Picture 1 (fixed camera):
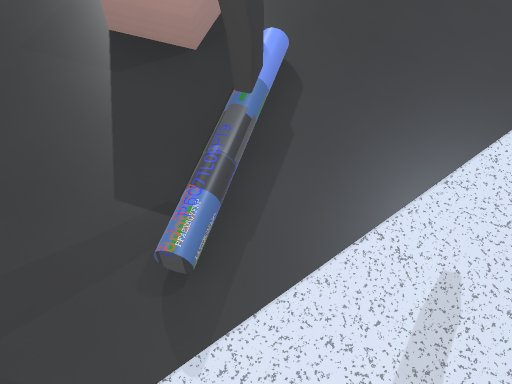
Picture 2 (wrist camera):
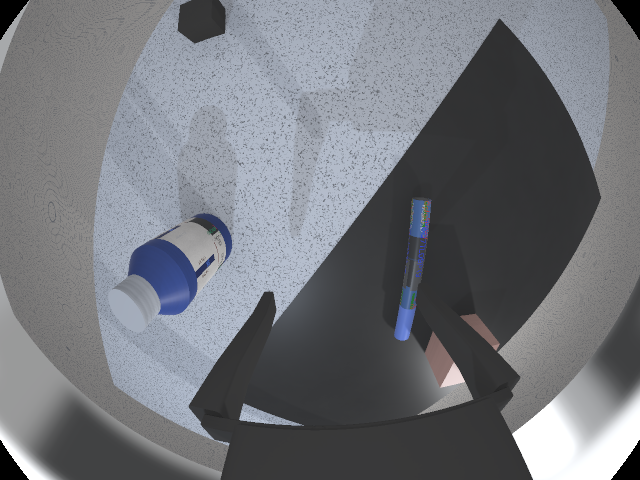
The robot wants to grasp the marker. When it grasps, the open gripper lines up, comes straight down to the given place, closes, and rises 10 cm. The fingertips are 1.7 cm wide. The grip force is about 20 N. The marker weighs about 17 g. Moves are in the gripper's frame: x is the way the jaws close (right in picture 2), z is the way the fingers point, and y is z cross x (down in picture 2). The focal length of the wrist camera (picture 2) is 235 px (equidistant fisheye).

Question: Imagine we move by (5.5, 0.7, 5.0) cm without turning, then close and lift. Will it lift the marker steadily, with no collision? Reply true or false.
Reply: true
